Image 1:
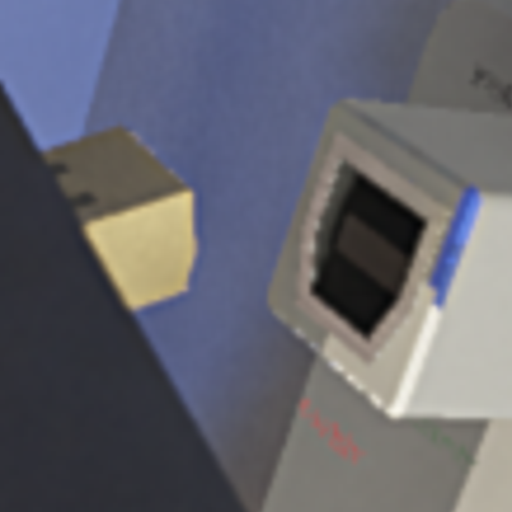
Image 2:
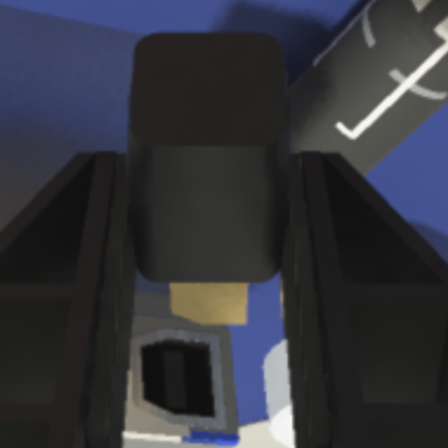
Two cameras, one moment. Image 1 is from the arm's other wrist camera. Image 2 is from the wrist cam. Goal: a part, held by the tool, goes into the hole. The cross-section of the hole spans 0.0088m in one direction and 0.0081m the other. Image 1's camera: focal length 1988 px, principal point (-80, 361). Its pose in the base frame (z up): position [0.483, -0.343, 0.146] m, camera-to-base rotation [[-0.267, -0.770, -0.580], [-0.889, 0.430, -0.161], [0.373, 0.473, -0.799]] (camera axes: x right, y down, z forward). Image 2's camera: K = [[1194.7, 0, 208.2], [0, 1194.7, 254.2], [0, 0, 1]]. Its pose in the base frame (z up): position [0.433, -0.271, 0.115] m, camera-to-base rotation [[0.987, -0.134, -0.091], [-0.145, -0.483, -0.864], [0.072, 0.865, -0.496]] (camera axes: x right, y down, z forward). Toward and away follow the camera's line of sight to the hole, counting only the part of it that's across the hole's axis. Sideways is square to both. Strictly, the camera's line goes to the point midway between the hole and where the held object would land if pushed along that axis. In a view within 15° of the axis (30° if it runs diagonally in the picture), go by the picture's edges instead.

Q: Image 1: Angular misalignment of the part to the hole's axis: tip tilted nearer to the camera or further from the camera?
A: Nearer
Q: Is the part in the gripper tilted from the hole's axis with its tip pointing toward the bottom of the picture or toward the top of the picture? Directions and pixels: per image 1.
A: Up
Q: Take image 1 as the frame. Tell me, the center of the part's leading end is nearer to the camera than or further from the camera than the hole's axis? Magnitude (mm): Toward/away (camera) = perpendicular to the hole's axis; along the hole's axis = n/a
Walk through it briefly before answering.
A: Image 1: tip at (161, 211), hole at (361, 253)
Image 2: tip at (208, 289), hole at (177, 376)
Let g be the gap along the axis, d the offset away from image 1's camera, and s the offset downward in image 1
s ≈ -1.6 mm
In image 1 it looks 11.0 mm out along the axis: 0.79 g + 0.62 d + 0.01 s = 11.0
In image 2 it looks -3.5 mm across the axis (right is positive): -0.9 d - 0.45 s = -3.5
Solving: g = 10.3 mm, d = 4.7 mm
So: Further, 4.7 mm
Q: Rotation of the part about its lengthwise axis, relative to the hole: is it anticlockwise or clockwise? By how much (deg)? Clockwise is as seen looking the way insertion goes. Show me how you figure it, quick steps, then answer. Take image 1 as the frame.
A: Across its tip, its midline runs from (158, 155) to (163, 264)
Matched to the hole, that would run from (156, 153) to (165, 267)
So it's rolled about 4° clockwise
So: Clockwise, 4°
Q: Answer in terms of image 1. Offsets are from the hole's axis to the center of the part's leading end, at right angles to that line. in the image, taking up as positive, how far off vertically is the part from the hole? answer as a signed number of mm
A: +1.6 mm
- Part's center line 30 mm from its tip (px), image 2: (208, 109)
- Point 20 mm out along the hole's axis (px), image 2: (256, 288)
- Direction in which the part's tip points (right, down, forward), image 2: [0.00, 0.49, 0.87]
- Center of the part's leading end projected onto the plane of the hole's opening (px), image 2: (171, 333)
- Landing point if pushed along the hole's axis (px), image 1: (312, 221)
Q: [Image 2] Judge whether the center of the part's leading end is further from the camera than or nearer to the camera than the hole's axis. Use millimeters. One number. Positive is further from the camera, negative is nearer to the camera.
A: 3.6
